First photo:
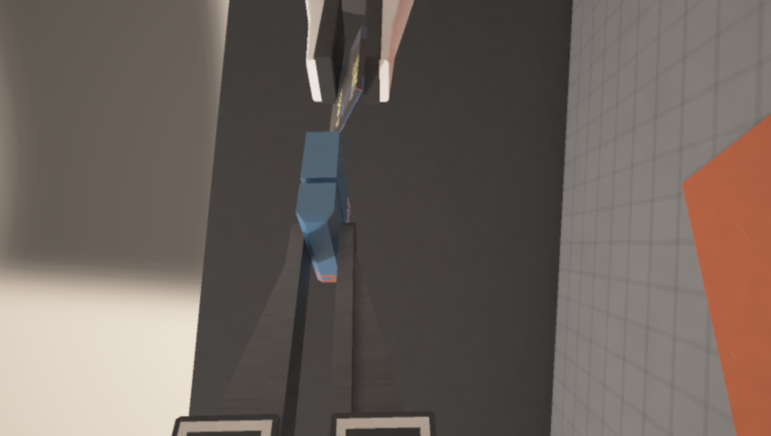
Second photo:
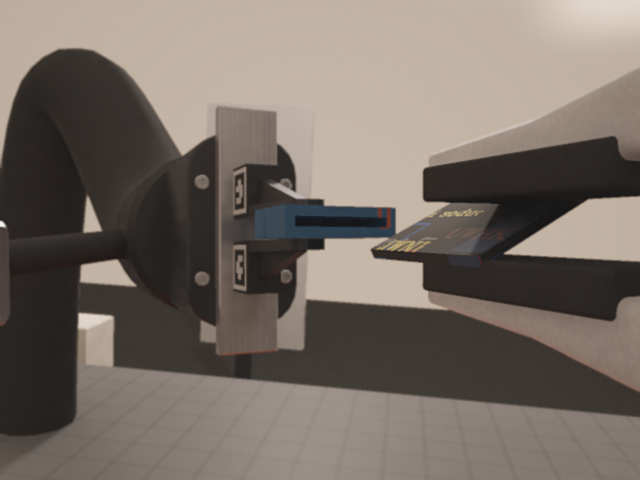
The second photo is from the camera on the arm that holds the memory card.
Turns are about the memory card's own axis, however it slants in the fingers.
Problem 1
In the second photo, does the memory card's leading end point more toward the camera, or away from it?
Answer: Away
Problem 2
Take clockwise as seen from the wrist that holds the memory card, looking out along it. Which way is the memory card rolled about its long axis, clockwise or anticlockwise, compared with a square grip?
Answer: Anticlockwise
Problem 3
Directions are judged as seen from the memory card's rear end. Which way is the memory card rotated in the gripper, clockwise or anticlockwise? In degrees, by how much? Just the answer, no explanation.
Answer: Anticlockwise, 26°
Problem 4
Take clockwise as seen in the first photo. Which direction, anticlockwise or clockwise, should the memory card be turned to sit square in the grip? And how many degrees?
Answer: Anticlockwise, 26°
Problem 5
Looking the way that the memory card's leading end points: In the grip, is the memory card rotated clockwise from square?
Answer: No
